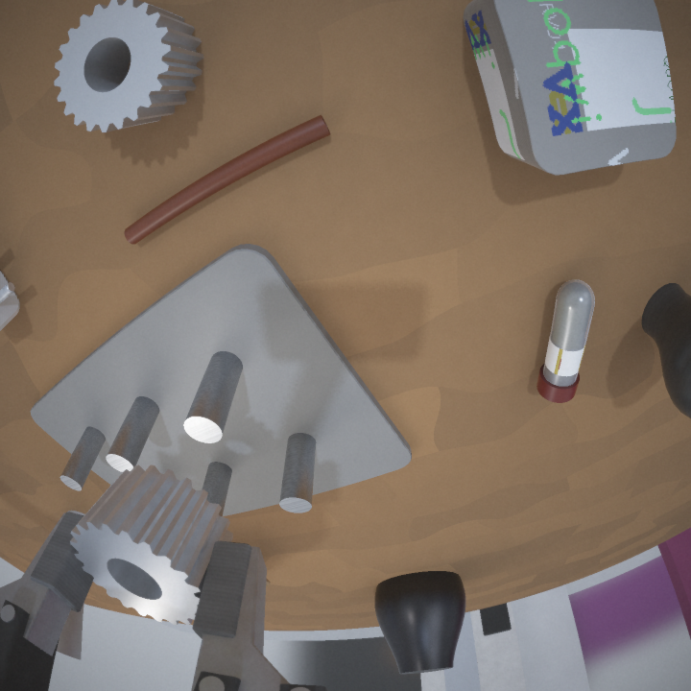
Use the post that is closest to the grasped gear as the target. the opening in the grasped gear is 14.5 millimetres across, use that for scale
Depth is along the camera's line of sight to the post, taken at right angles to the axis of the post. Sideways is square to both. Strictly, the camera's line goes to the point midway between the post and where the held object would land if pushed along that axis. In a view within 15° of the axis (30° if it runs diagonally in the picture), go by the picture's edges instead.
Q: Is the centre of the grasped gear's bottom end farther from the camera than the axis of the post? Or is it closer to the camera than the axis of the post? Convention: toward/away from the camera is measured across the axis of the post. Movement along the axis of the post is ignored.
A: Farther

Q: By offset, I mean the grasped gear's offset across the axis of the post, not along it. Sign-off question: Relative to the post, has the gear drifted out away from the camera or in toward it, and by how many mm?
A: Out away from the camera, 2.0 mm

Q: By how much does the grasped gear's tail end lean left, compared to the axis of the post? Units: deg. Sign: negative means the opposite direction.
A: +11.6

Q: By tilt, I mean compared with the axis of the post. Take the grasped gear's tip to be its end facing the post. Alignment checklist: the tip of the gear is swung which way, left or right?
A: right

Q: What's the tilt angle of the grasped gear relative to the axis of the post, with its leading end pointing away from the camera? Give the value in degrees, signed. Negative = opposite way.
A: +16.2

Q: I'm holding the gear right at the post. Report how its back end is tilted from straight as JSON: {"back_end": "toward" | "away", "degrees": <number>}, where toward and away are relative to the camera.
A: {"back_end": "toward", "degrees": 16.2}
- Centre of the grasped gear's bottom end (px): x=170, y=519
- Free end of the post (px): x=202, y=430
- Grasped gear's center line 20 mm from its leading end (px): x=138, y=572
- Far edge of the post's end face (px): x=199, y=441
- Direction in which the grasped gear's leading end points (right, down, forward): [0.05, -0.29, 0.96]
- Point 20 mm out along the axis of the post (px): x=185, y=483
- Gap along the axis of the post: 31.2 mm
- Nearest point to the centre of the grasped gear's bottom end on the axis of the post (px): x=175, y=518
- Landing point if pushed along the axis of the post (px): x=198, y=432
